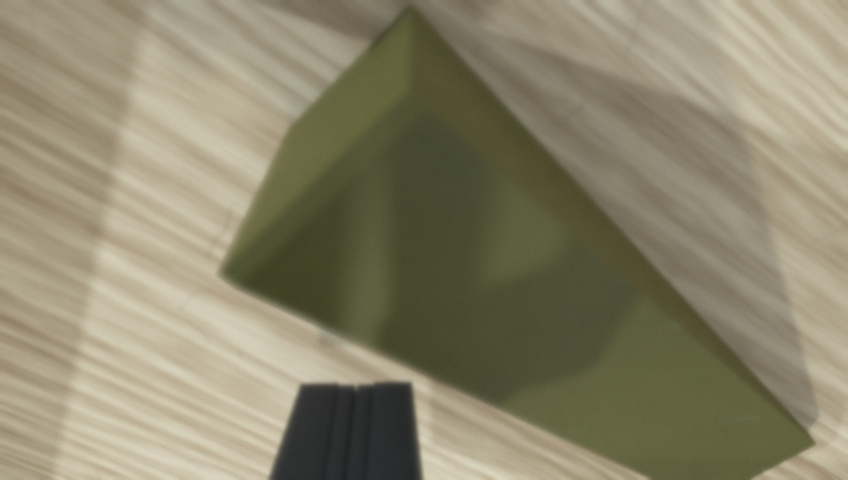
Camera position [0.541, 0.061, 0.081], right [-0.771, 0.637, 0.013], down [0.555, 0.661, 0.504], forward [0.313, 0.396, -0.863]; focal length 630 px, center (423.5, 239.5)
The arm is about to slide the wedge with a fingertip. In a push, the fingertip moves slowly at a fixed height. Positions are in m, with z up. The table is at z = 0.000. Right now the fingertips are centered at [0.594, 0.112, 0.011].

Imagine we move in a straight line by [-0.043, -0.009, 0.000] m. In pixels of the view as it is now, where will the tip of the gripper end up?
[563, 230]

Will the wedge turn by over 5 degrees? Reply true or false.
true
